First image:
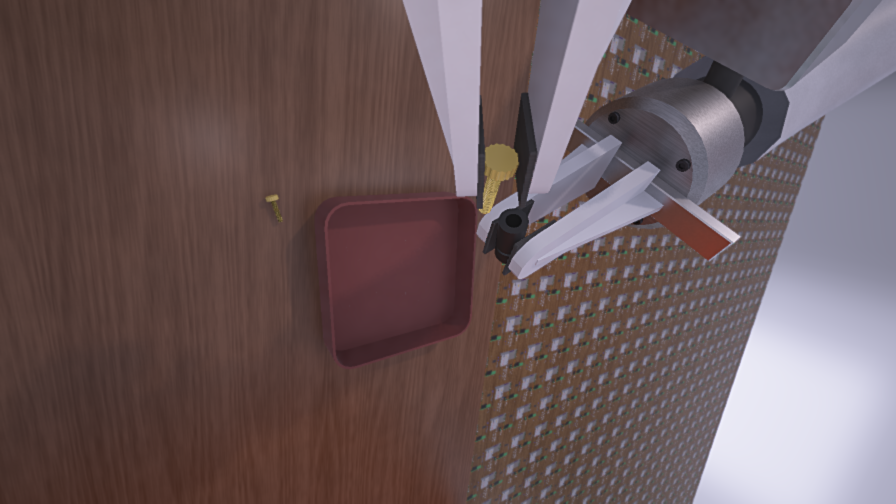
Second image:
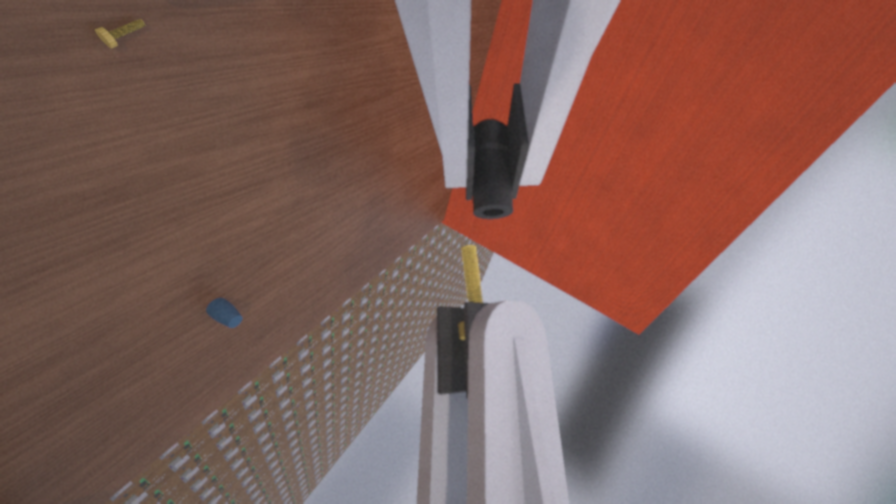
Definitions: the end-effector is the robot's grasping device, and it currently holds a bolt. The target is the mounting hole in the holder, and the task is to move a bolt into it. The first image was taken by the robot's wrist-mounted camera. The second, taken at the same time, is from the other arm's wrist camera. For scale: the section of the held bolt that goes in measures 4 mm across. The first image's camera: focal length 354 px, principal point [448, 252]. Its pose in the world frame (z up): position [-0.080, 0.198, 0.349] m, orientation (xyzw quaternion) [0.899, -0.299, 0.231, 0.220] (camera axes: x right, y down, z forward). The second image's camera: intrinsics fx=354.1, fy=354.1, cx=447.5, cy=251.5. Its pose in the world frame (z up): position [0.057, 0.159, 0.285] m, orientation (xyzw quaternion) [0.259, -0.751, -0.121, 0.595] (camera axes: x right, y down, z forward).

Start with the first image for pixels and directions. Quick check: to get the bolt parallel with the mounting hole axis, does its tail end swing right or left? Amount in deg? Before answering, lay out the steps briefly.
Tip at [484, 208]
20 mm back along its center line: [498, 165]
If it were straight, that would be at [487, 165]
The difference has a component of 11.1 px right
At about 3.85 px/mm, that's 11.1 / 3.85 = 2.9 mm
Its tail end leans asin(2.9 / 20) = 8° that way, so its tip points left
So: 8 degrees left

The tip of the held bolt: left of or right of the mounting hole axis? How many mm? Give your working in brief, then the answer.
Tip at [484, 208], mounting hole at [513, 220]
Gap along the axis ≈ 6.7 mm
Pushed straight in, it lands at [484, 220]
Its miss has a component of 29.2 px left
Scale that way ≈ 3.09 px/mm
Offset = 29.2 / 3.09 = 9.4 mm
So: 9.4 mm left
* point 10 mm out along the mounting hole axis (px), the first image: [517, 202]
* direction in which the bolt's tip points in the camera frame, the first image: [-0.09, 0.46, 0.88]
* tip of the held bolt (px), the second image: [468, 247]
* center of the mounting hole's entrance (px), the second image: [493, 212]
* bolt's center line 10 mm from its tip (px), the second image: [473, 284]
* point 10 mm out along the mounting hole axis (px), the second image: [495, 252]
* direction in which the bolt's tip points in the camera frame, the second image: [-0.10, -0.93, 0.37]
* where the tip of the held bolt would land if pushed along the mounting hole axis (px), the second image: [467, 223]
